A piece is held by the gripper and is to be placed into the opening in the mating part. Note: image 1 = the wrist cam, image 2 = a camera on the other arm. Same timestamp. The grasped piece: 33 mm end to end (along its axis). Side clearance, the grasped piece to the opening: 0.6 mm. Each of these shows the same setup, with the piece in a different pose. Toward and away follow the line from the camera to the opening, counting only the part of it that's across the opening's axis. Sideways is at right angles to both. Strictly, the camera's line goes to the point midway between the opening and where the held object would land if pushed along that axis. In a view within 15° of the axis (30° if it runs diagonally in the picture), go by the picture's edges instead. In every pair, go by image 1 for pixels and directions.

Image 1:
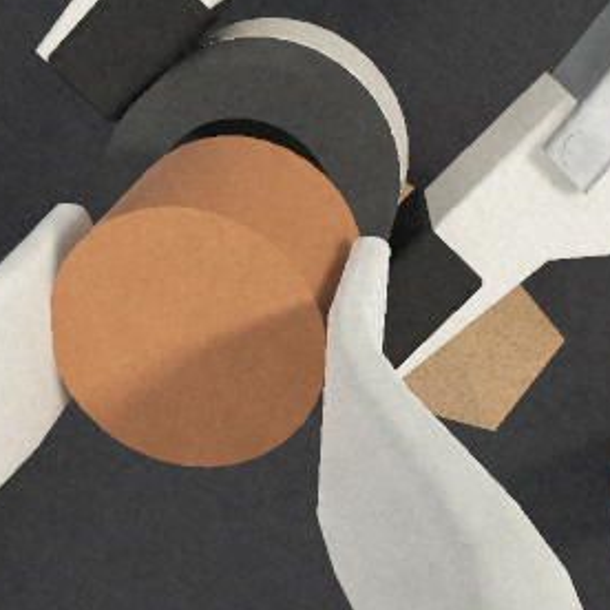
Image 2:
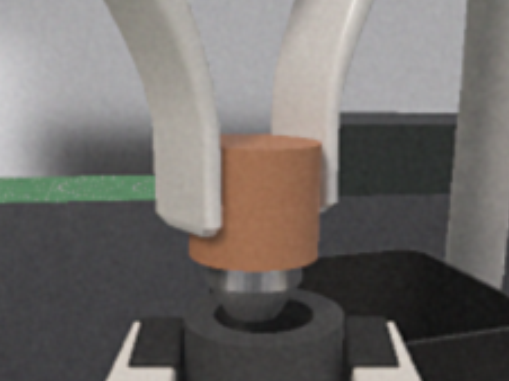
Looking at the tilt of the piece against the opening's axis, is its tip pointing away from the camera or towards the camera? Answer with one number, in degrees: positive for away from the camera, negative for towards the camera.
-1
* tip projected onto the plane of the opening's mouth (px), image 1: (268, 214)
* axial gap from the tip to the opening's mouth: 1 mm

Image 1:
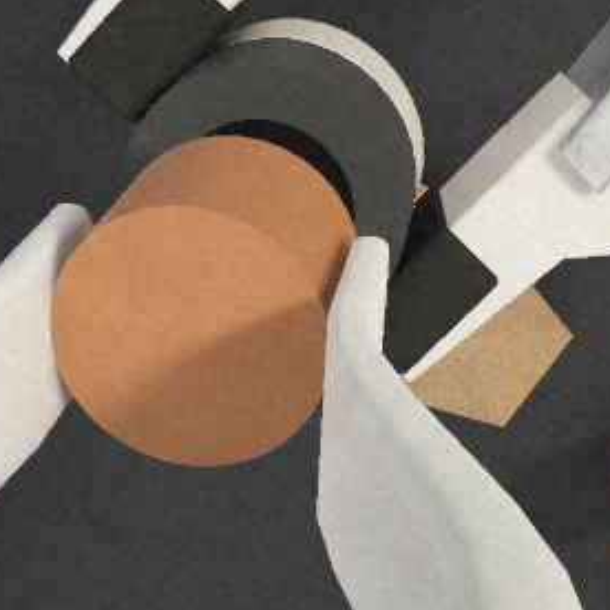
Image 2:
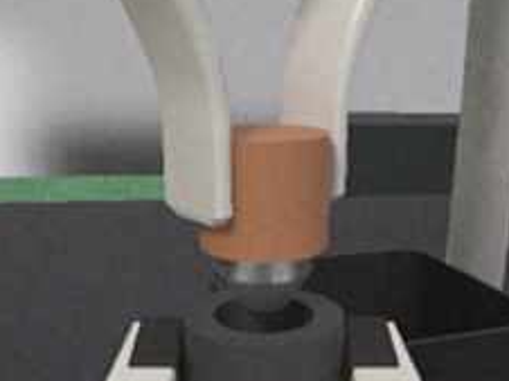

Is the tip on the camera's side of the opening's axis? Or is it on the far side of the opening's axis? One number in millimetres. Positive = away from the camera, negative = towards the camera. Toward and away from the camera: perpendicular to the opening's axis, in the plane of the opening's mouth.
0

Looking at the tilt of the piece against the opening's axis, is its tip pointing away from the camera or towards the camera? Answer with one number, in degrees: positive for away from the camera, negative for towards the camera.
0
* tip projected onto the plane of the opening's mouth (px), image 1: (263, 210)
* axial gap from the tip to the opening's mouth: 2 mm

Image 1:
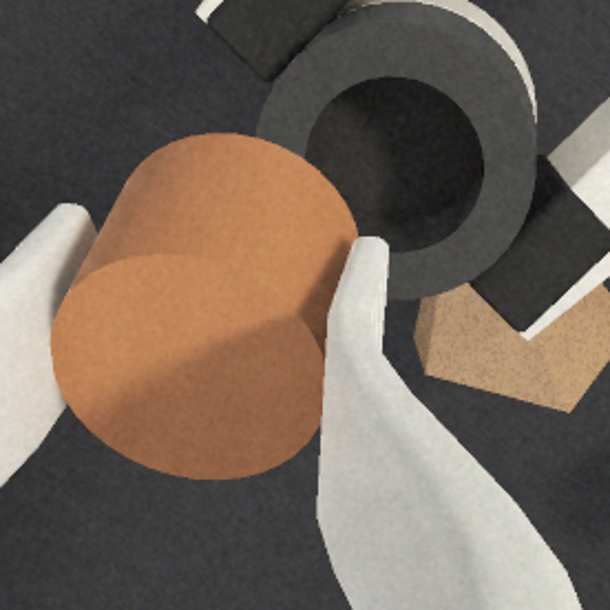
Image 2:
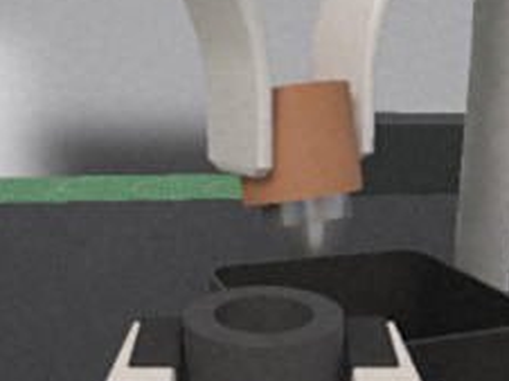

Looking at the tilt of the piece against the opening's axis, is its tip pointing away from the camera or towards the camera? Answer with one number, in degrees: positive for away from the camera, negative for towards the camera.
-12
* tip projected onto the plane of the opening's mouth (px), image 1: (276, 161)
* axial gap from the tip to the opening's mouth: 9 mm

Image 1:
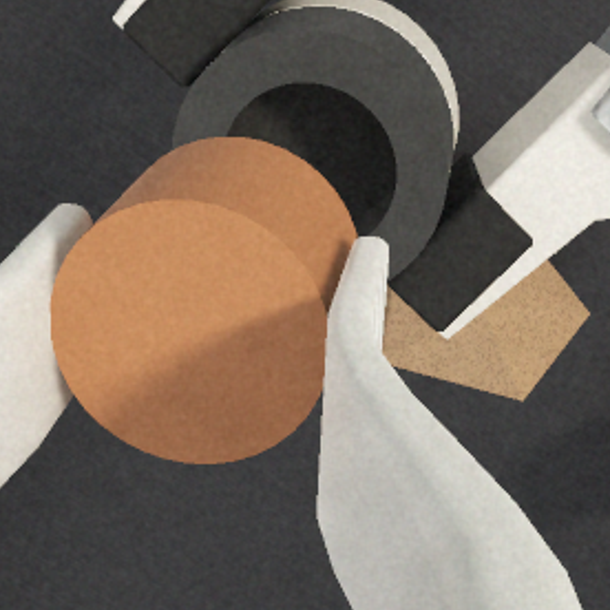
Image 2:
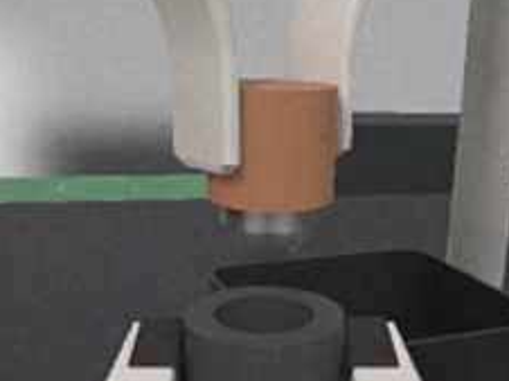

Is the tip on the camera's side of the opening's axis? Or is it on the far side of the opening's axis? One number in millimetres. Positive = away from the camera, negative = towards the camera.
+4

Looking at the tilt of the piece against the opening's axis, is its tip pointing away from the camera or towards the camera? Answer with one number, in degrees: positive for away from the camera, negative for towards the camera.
+1
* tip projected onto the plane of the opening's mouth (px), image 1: (277, 191)
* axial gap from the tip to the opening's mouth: 11 mm
